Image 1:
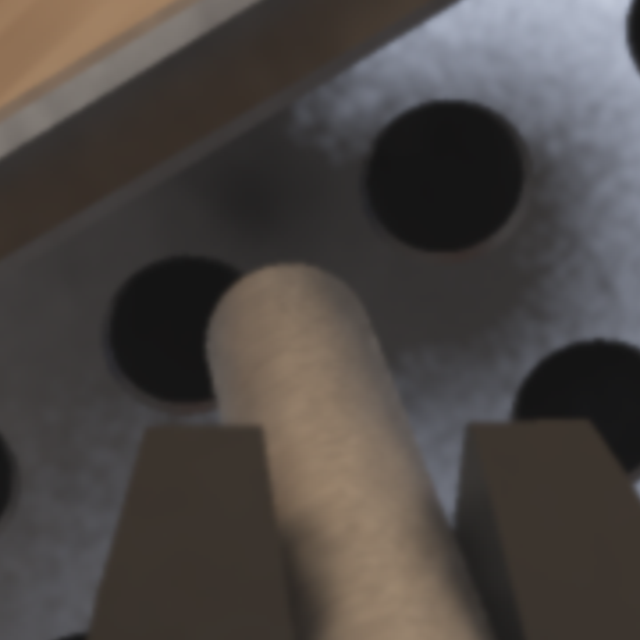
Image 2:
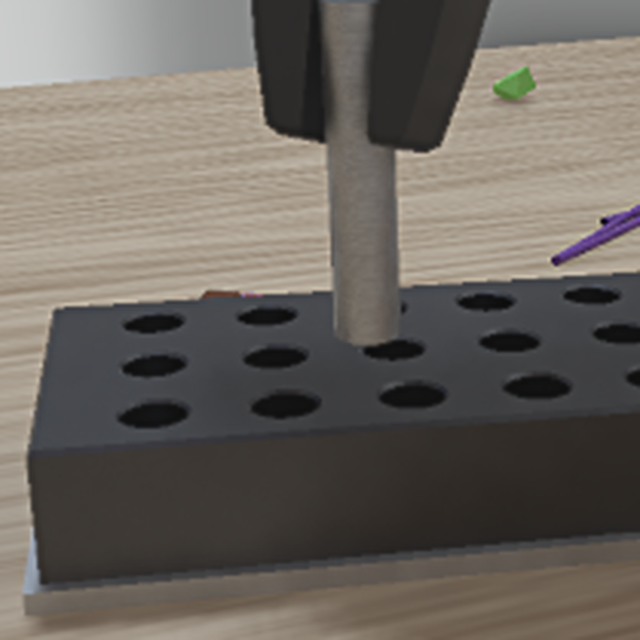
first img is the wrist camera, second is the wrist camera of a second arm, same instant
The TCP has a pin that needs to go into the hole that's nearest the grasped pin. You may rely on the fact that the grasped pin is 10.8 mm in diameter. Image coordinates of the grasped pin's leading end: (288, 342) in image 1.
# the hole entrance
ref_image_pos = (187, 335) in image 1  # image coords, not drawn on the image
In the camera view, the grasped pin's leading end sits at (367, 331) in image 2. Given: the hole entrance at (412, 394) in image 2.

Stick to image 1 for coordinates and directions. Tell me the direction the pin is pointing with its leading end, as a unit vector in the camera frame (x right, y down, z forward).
[-0.01, -0.23, 0.97]

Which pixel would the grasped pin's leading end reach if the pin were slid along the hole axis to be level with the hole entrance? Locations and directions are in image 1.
(270, 274)

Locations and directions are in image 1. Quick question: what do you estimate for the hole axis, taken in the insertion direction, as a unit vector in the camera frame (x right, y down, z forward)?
[-0.01, -0.27, 0.96]

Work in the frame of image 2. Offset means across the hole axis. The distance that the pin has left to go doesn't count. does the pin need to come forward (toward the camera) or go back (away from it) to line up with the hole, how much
back, 1.8 mm

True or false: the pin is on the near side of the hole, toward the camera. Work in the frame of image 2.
True

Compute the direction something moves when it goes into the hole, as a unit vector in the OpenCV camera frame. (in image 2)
[0.01, 0.94, 0.34]

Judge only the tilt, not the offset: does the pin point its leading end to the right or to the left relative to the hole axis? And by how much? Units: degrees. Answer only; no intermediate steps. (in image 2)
right, 1°

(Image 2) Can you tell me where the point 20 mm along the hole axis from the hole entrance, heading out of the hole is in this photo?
(411, 280)

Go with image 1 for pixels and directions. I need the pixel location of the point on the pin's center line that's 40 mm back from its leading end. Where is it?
(373, 622)

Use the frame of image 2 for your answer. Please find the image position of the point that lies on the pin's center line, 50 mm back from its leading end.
(356, 25)

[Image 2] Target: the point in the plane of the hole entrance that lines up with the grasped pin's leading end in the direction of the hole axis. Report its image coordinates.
(369, 399)

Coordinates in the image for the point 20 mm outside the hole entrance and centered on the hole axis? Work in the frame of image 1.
(209, 459)

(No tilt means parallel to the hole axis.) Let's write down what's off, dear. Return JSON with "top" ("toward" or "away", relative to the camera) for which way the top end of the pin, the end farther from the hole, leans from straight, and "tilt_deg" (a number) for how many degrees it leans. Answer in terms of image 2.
{"top": "toward", "tilt_deg": 2}

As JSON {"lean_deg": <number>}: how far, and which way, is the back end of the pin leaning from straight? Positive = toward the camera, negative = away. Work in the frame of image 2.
{"lean_deg": 2}

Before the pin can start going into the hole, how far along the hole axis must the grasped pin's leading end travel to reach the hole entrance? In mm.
12.0 mm

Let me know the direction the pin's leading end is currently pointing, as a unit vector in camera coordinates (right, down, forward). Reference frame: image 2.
[0.02, 0.92, 0.38]
